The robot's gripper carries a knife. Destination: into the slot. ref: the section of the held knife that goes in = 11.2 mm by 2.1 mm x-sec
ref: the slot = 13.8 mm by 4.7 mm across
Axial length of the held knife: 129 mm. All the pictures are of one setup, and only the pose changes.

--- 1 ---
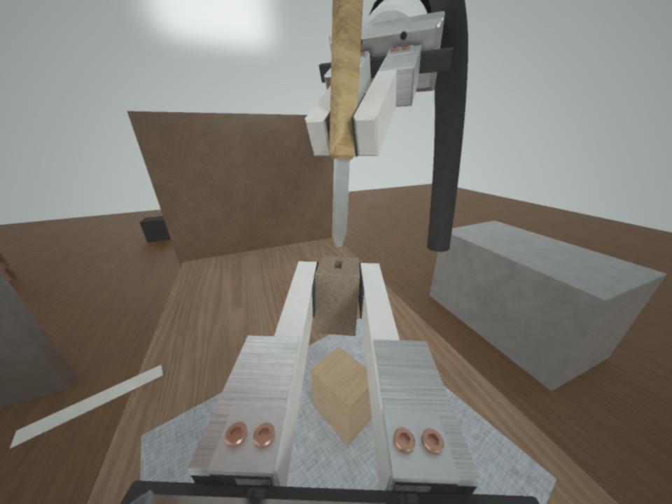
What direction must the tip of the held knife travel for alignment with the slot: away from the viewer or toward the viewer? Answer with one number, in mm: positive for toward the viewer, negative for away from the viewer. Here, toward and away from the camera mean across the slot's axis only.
1.5
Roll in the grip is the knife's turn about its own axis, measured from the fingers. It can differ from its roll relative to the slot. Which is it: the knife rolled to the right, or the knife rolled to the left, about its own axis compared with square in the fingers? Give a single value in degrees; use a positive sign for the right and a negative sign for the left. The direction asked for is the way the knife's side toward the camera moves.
-25
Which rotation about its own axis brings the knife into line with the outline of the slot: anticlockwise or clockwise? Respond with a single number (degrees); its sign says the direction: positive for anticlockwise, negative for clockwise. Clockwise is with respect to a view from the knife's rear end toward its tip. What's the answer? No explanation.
40
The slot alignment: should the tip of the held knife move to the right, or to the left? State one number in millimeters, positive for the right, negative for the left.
0.0
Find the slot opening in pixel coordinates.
[338, 264]

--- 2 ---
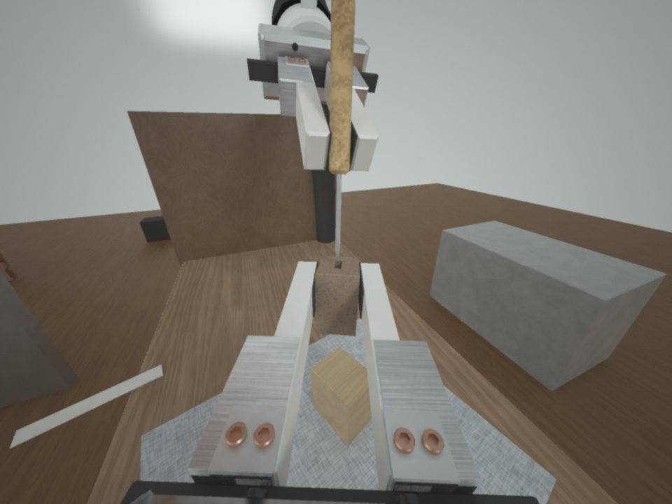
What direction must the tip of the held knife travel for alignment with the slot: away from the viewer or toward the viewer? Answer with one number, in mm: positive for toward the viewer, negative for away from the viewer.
-2.3
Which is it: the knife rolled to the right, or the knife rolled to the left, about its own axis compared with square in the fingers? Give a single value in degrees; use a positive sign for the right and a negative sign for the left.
-17
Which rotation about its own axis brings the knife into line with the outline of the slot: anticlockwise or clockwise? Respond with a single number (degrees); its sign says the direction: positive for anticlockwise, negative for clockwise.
0
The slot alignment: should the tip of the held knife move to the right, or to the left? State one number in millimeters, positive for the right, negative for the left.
0.7
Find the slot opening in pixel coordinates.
[338, 264]

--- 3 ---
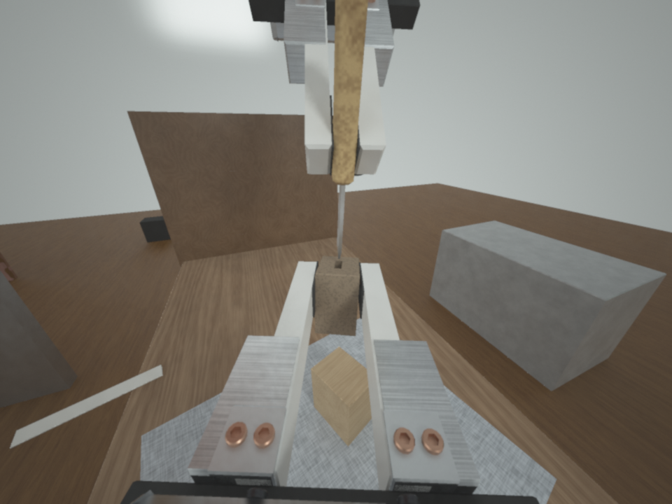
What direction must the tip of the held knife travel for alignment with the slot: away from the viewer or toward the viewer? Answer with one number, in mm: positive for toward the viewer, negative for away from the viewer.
5.3
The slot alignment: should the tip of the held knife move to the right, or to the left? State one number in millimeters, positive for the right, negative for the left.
-0.1
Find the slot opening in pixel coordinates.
[338, 264]

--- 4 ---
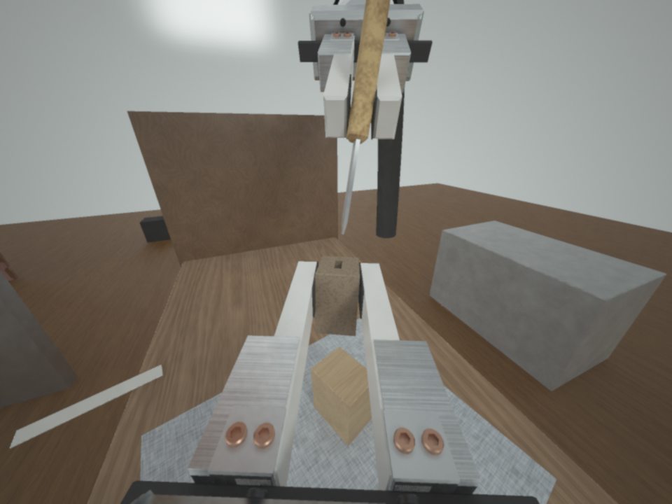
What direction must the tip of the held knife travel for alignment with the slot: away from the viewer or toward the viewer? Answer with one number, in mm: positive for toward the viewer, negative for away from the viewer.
-4.0
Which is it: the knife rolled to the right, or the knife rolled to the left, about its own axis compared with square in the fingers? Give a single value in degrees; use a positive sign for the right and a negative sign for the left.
9
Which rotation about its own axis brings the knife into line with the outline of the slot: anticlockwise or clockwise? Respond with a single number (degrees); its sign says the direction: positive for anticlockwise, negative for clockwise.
-9
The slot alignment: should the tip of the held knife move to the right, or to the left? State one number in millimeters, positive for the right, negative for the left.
-1.9
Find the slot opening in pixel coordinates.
[338, 264]

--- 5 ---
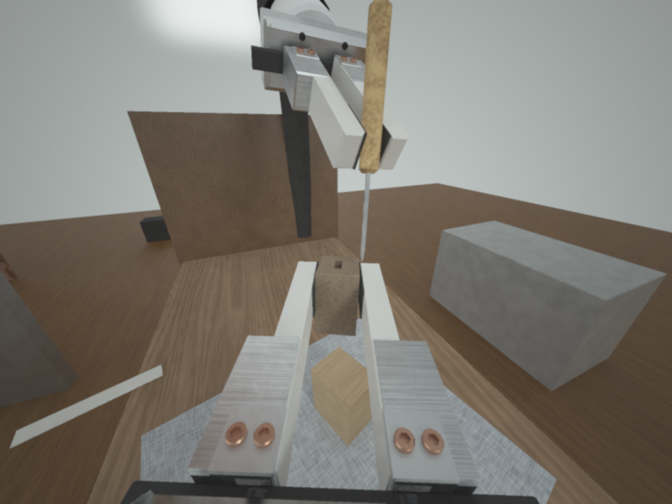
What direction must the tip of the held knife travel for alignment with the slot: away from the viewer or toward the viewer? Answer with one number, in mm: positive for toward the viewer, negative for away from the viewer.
-1.4
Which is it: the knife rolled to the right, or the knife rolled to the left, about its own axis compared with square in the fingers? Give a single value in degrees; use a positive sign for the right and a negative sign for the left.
-25
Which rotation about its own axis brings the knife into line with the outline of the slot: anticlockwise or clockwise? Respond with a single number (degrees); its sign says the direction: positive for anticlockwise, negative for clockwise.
0
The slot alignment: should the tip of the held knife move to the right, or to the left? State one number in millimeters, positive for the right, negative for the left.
-15.1
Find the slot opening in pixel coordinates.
[338, 264]

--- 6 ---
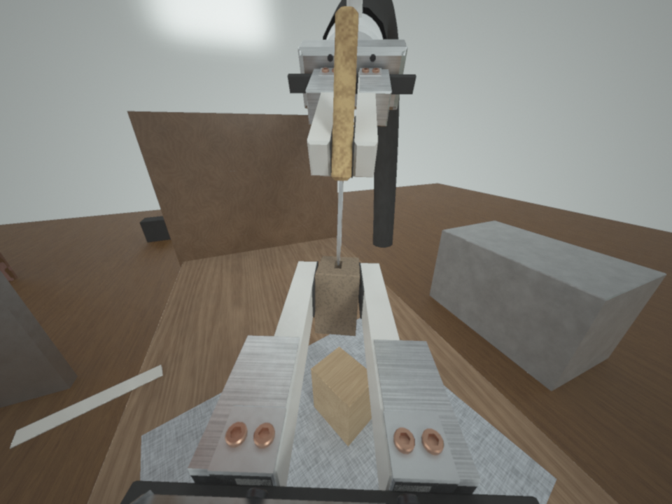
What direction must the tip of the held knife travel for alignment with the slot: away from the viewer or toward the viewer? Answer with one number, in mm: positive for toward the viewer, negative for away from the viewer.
0.0
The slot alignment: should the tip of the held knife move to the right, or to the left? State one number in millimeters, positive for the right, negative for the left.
0.0
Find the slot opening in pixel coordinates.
[338, 264]

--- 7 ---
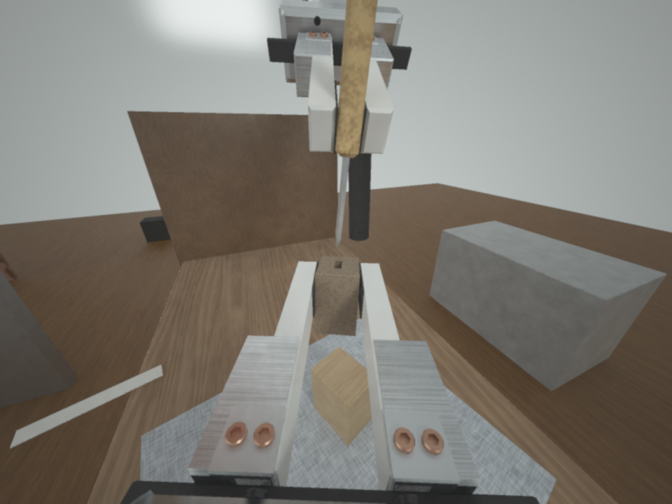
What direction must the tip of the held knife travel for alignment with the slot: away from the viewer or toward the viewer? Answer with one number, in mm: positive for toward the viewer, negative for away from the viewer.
-4.8
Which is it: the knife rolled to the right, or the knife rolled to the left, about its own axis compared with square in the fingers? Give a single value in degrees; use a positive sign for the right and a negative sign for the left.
2
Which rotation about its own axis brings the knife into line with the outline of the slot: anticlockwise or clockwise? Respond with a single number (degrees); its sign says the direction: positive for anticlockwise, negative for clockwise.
-10
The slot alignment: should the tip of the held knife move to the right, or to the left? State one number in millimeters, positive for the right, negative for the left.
1.2
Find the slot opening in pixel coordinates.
[338, 264]

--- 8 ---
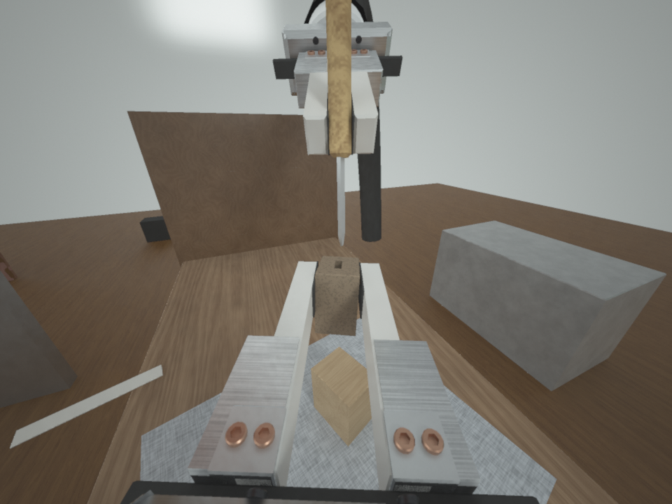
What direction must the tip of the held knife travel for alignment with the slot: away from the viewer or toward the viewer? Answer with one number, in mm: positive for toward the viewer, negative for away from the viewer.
1.3
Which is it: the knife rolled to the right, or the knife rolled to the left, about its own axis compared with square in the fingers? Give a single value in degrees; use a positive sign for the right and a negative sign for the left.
-14
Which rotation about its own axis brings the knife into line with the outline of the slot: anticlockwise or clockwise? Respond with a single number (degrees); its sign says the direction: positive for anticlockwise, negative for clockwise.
9
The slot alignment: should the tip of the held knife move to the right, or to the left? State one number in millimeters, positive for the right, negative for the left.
-1.9
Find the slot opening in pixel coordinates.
[338, 264]
